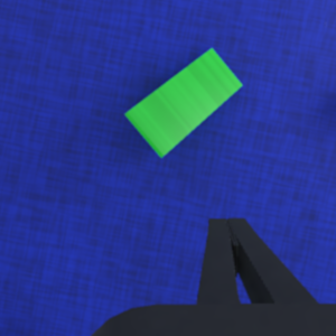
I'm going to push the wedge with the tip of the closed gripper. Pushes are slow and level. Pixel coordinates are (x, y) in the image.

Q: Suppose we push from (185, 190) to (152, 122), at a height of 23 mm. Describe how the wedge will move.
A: It slides, and turns clockwise by about 30° (seen from above).
